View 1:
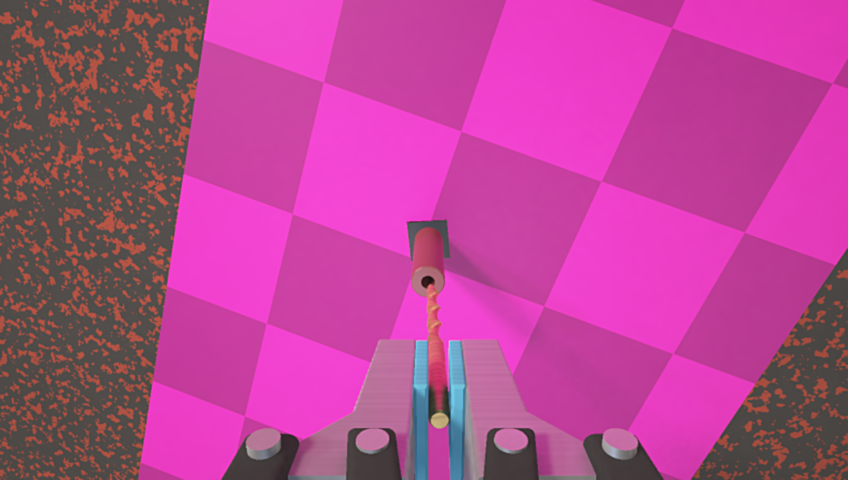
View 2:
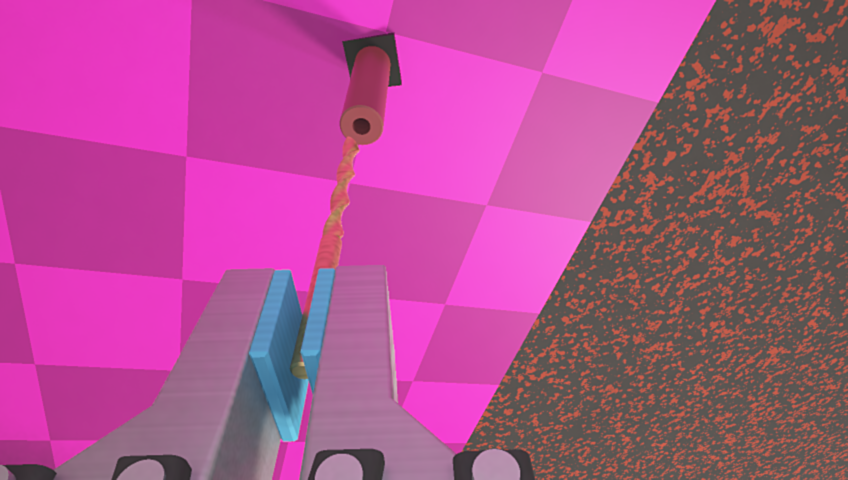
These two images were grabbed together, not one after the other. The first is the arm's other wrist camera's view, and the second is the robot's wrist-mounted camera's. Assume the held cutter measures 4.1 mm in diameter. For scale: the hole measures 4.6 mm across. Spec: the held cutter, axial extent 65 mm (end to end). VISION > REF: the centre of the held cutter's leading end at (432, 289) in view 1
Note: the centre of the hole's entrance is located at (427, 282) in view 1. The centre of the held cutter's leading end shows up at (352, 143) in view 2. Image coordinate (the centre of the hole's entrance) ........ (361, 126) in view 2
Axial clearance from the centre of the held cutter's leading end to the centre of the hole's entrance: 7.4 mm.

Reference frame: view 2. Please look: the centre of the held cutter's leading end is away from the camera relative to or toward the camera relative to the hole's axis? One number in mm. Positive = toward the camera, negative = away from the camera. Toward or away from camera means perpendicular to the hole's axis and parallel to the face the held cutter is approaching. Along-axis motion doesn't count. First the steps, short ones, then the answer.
View 2: leading end at (352, 143), hole at (361, 126)
View 1: leading end at (432, 289), hole at (427, 282)
Let g be the gap along the axis, d the offset away from view 2's camera, and s the offset to the right in view 2
s ≈ -1.4 mm
In view 2 it looks 4.3 mm out along the axis: 0.46 g + 0.89 d + 0.01 s = 4.3
In view 1 it looks 2.3 mm out along the axis: 0.39 g - 0.89 d - 0.24 s = 2.3
Solving: g = 7.4 mm, d = 1.0 mm
Answer: -1.0

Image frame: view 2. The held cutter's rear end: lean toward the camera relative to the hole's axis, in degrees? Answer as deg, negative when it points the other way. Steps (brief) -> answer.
If it were straight, the held cutter would be seen about 29° from end-on
It's seen about 31° from end-on
Its rear end leans 31 - 29 = 2° away from the camera, so its leading end points toward the camera
Answer: -2

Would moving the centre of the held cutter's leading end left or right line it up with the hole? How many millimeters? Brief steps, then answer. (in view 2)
Leading end at (352, 143), hole at (361, 126)
Gap along the axis ≈ 7.4 mm
Pushed straight in, it lands at (355, 128)
Its miss has a component of 5.5 px left
Scale that way ≈ 4.07 px/mm
Offset = 5.5 / 4.07 = 1.4 mm
Answer: Right, 1.4 mm

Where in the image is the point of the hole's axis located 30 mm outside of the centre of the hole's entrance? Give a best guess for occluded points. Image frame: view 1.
(427, 326)

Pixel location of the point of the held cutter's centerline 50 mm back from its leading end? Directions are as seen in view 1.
(437, 377)

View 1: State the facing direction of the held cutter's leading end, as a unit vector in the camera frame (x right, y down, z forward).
[-0.02, -0.29, 0.96]

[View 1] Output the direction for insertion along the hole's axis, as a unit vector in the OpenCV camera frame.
[0.00, -0.32, 0.95]

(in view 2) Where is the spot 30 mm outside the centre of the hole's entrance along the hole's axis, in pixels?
(349, 193)

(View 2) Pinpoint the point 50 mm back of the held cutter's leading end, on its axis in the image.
(319, 296)

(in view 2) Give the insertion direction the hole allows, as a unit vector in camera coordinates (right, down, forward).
[-0.02, -0.63, 0.77]

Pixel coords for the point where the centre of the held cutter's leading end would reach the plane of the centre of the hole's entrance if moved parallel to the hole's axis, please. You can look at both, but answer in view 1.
(432, 280)

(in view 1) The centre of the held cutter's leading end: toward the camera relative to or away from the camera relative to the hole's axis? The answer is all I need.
Toward

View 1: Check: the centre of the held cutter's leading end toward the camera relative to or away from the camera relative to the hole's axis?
Toward

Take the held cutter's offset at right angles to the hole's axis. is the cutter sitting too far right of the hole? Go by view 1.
yes

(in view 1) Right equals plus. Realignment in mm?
-1.6 mm
